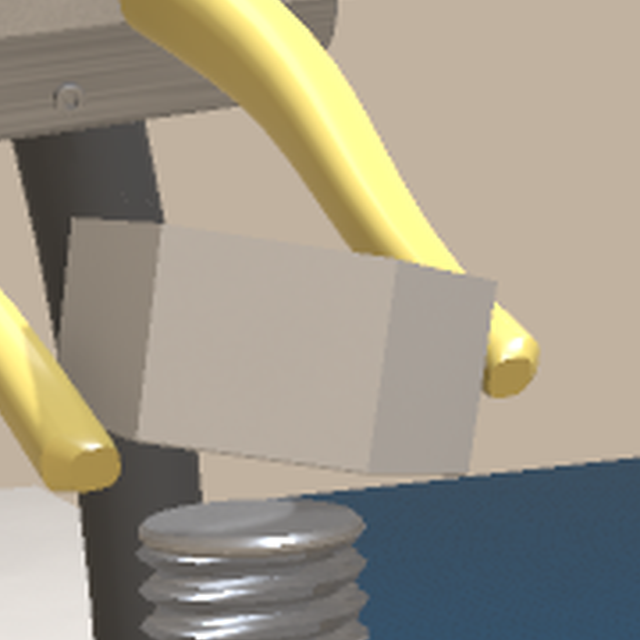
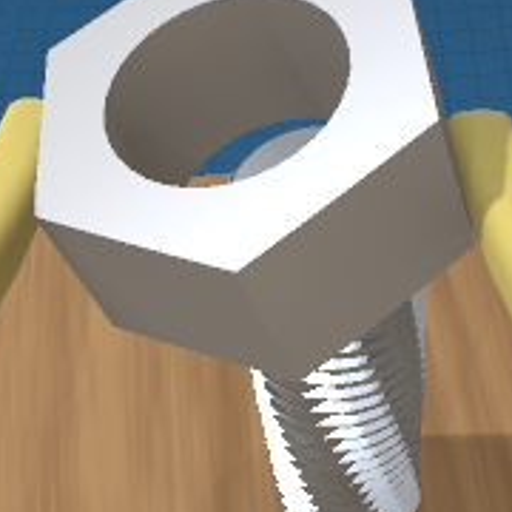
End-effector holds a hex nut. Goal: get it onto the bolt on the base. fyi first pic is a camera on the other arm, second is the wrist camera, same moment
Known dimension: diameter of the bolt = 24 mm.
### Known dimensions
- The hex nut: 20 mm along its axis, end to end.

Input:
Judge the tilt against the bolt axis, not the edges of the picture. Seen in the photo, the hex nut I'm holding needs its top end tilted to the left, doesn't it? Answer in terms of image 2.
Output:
No
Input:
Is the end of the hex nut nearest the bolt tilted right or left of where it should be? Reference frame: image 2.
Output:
right
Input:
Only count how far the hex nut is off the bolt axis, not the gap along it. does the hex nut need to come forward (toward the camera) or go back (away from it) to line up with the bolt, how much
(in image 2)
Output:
back, 5.7 mm
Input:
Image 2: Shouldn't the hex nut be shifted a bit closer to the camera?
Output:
No
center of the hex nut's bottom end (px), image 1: (260, 446)
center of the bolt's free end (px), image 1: (250, 517)
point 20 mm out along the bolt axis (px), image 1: (240, 320)
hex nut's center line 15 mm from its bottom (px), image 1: (279, 302)
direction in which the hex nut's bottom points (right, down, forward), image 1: [-0.14, 0.97, 0.20]
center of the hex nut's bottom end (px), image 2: (282, 207)
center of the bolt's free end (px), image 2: (322, 197)
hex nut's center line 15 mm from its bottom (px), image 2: (241, 119)
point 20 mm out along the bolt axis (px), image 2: (310, 77)
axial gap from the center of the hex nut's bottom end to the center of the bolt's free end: 6.3 mm
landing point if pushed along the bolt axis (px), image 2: (287, 241)
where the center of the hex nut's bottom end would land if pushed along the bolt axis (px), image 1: (263, 504)
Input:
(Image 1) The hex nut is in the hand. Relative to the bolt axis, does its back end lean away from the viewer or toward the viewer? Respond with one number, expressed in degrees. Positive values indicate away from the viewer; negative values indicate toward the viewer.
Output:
+5
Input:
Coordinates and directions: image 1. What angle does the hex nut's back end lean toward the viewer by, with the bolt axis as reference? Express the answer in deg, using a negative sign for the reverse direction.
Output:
-5
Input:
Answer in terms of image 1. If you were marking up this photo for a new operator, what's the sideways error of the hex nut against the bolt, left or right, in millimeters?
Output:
Right, 1.4 mm
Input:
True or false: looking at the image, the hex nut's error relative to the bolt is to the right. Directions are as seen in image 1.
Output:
True
